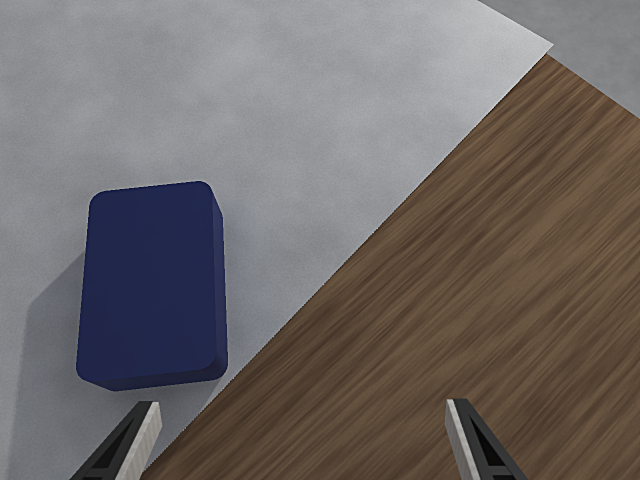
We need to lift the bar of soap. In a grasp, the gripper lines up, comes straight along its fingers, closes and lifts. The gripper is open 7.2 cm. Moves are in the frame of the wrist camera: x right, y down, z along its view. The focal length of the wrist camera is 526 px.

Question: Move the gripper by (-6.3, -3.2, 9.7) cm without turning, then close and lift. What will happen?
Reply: It's held firmly, and lifts cleanly.

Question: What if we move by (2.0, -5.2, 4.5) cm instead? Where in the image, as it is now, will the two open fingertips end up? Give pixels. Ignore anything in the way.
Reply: (258, 215) and (471, 212)

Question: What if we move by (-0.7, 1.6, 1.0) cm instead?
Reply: (147, 459) and (412, 457)
